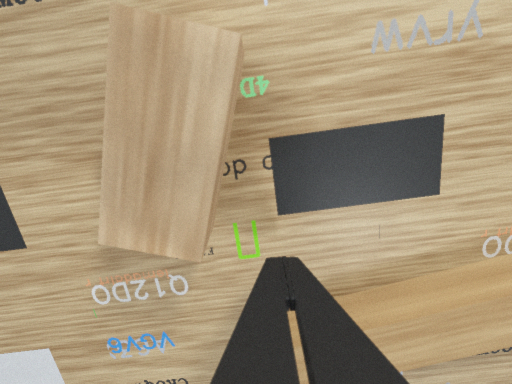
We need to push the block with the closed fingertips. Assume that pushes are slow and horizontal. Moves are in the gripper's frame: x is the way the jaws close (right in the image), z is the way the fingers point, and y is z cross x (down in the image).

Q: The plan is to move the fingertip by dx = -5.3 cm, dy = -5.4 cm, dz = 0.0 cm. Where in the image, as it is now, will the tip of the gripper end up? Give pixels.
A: [132, 132]

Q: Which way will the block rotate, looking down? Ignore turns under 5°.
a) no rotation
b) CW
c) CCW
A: b
